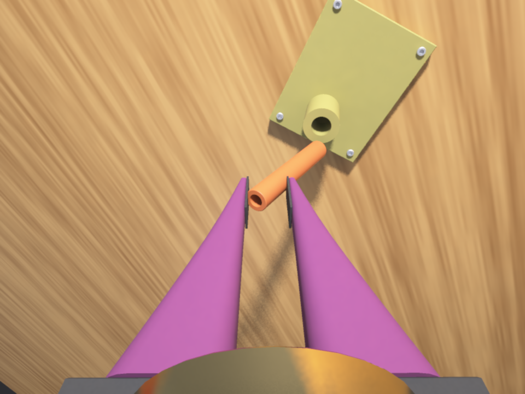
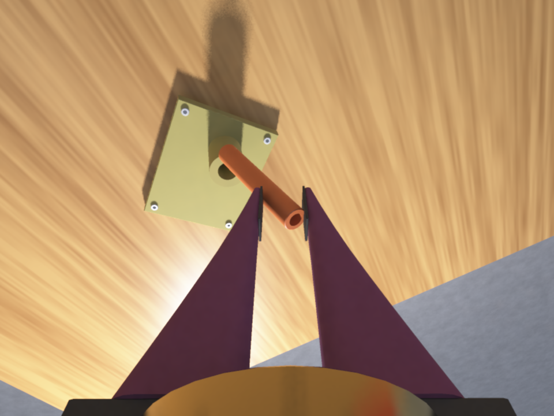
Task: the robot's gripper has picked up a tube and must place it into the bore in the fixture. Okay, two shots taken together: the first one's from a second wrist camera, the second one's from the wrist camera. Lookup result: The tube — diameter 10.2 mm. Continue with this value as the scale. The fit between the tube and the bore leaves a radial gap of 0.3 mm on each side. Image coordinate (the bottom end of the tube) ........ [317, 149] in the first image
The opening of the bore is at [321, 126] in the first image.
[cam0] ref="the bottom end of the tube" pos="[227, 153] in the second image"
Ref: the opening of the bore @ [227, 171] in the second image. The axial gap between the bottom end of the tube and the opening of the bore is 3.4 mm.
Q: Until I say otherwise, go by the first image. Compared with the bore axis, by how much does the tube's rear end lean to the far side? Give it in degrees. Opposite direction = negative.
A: -2
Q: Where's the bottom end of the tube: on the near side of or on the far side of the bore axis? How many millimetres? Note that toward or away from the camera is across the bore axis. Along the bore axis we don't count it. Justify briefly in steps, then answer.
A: The first image: tip at [317, 149], bore at [321, 126]
The second image: tip at [227, 153], bore at [227, 171]
Let g be the gap along the axis, d the offset away from the first image's camera, and s the offset to the right in the first image
s ≈ -0.5 mm
In the first image it looks 12.9 mm out along the axis: 0.36 g + 0.93 d = 12.9
In the second image it looks -9.2 mm out along the axis: 0.49 g - 0.87 d - 0.05 s = -9.2
Solving: g = 3.4 mm, d = 12.5 mm
Answer: 12.5 mm to the far side
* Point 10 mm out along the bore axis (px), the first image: [320, 133]
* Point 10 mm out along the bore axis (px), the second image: [229, 180]
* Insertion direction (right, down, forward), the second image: [-0.18, -0.57, 0.80]
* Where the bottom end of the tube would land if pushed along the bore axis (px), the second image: [227, 150]
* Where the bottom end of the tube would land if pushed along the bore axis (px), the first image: [317, 147]
